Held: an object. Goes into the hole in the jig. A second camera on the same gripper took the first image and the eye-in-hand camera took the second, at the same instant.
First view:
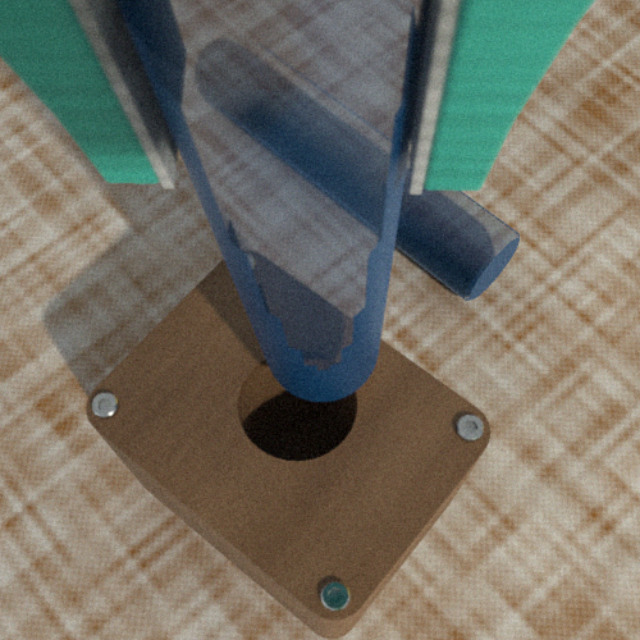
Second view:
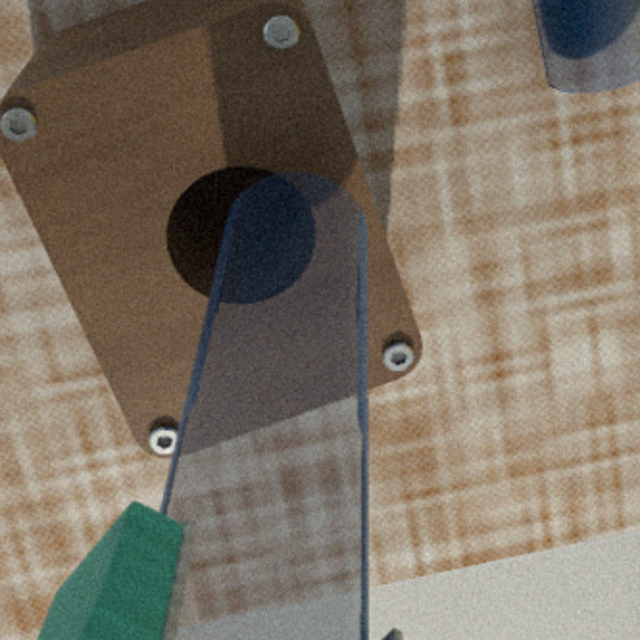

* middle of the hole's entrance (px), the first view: (297, 404)
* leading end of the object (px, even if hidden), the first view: (322, 347)
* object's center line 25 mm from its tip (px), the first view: (317, 310)
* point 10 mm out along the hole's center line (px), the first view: (295, 386)
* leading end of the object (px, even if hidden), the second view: (297, 232)
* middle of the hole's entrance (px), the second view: (241, 236)
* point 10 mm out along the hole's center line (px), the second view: (242, 257)
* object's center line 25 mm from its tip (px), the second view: (288, 311)
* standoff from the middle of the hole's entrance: 11 mm
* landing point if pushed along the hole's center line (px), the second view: (293, 211)
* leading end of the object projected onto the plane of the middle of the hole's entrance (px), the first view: (322, 368)
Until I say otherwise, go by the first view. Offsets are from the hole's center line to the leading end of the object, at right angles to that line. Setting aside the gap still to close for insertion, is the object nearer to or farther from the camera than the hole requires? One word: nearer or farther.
farther
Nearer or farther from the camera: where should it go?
nearer
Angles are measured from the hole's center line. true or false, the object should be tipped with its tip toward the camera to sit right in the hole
true
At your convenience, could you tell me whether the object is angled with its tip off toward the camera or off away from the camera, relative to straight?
Away
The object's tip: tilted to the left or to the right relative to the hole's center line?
right
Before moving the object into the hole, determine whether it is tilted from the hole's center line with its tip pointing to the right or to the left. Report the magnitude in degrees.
right, 2°
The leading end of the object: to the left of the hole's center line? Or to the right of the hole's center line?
right
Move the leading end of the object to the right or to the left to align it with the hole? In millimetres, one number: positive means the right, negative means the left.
-6
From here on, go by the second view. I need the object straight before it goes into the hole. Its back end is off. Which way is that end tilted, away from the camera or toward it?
Away from the camera.
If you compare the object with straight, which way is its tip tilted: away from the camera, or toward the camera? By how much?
Toward the camera, 7 degrees
